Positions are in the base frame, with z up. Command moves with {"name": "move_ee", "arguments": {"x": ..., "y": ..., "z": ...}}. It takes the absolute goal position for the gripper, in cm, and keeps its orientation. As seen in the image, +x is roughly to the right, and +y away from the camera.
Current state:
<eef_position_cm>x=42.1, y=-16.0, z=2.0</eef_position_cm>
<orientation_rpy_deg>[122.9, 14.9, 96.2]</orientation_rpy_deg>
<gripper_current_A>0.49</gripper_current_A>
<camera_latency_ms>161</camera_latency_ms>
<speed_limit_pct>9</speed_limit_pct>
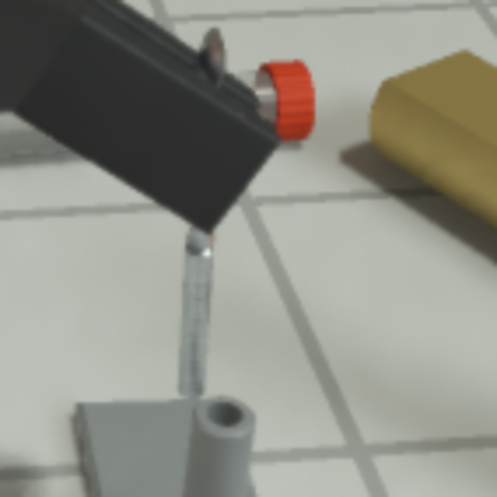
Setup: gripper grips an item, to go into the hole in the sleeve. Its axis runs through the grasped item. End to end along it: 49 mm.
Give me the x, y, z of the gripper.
x=42.1, y=-16.0, z=2.0

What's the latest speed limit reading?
9%

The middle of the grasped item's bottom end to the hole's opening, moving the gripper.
{"name": "move_ee", "arguments": {"x": 42.5, "y": -16.0, "z": 1.7}}
